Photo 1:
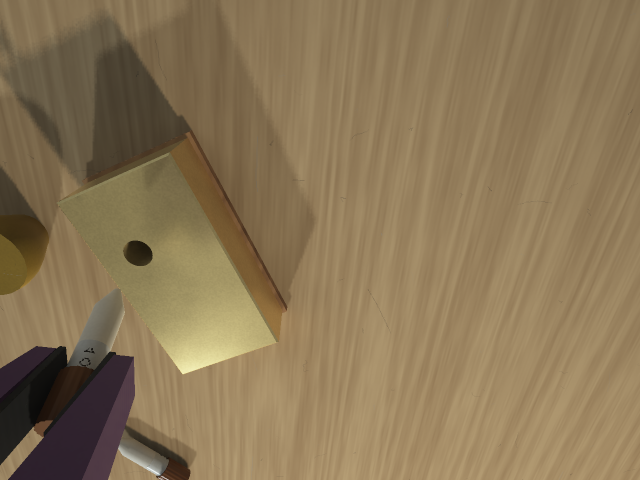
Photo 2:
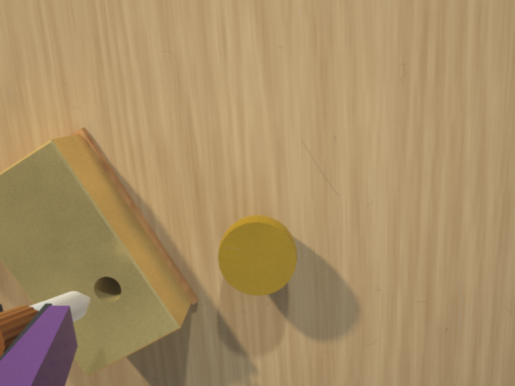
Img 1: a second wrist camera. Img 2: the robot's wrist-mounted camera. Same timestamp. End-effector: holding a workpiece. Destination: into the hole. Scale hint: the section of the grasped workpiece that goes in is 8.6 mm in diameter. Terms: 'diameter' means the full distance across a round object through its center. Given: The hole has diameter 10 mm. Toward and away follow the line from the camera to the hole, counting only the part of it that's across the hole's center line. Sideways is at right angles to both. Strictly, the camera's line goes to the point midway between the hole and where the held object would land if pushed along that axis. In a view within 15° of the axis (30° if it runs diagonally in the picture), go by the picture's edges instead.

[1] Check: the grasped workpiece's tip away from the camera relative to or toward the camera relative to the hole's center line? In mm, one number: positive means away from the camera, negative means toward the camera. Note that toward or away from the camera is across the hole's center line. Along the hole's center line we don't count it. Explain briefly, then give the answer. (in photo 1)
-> Photo 1: tip at (117, 290), hole at (138, 253)
Photo 2: tip at (87, 299), hole at (107, 289)
Let g be the gap along the axis, d the offset away from photo 1's camera, and s the offset to the right in photo 1
s ≈ 2.1 mm
In photo 1 it looks 12.7 mm out along the axis: 0.58 g + 0.82 d - 0.01 s = 12.7
In photo 2 it looks 6.2 mm out along the axis: 0.55 g - 0.83 d + 0.12 s = 6.2
Solving: g = 16.6 mm, d = 3.8 mm
=> 3.8
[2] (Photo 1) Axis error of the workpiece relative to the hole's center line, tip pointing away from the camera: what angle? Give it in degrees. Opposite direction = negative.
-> -10
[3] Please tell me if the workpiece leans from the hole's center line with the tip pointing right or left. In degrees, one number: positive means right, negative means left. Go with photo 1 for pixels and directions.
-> -12
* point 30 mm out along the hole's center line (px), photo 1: (97, 303)
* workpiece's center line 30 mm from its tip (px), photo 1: (81, 377)
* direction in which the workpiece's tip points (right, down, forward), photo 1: [-0.04, -0.65, 0.76]
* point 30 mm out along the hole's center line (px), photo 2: (67, 335)
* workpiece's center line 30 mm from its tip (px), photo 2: (24, 326)
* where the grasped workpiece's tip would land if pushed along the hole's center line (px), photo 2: (107, 278)
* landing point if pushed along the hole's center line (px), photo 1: (137, 264)
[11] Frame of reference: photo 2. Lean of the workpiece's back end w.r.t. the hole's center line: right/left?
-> left
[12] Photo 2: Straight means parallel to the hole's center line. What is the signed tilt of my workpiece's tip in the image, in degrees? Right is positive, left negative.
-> 13°
